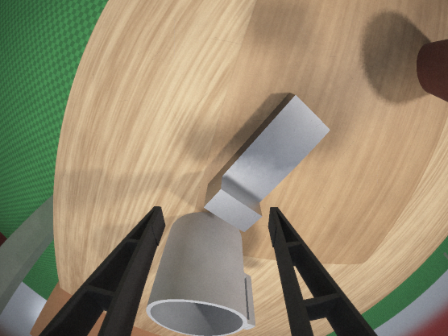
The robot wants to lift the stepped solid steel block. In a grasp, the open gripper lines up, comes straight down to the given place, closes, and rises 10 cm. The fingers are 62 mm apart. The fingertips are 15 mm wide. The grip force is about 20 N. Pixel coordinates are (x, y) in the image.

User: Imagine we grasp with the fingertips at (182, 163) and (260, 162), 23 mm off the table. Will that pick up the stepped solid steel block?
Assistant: No
